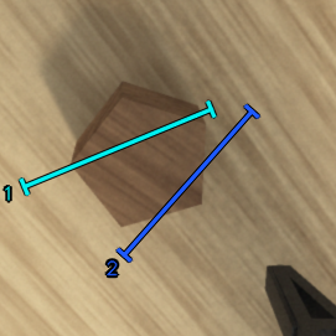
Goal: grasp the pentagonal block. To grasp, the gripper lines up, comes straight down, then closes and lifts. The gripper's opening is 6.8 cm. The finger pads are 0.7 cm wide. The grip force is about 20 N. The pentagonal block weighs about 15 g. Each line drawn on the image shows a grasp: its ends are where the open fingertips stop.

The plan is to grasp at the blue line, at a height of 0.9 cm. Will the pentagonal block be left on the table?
Yes
